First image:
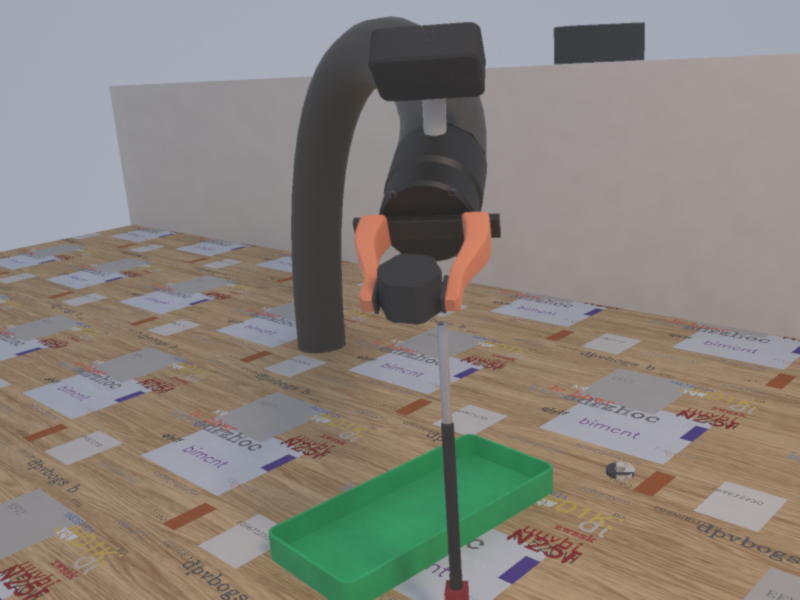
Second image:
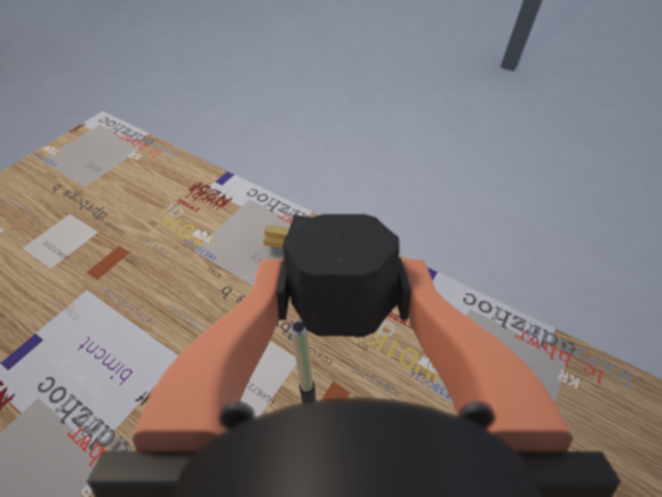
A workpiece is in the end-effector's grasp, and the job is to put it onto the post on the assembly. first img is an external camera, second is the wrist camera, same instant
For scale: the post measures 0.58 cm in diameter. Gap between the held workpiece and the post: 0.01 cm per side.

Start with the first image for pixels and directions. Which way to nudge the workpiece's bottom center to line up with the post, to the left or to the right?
Right

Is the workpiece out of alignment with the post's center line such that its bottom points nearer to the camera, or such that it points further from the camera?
Further

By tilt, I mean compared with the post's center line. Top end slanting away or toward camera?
toward

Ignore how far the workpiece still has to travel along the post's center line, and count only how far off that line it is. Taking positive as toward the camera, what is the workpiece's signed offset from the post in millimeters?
+1 mm

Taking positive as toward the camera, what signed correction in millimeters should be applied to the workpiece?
-1 mm

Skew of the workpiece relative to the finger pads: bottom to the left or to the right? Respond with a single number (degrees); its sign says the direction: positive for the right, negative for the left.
-3
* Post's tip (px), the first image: (441, 322)
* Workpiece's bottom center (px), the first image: (411, 307)
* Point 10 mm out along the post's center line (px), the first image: (440, 304)
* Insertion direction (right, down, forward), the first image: [0.07, 0.96, 0.28]
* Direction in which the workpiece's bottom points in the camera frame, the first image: [0.07, 0.83, 0.56]
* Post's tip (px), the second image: (298, 327)
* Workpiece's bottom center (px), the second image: (343, 301)
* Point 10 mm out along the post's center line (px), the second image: (296, 312)
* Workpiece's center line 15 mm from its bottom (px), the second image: (341, 264)
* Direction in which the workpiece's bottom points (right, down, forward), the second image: [0.05, 0.82, 0.57]
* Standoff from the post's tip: 10 mm
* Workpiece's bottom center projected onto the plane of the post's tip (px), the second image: (342, 315)
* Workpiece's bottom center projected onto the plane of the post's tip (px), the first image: (413, 324)
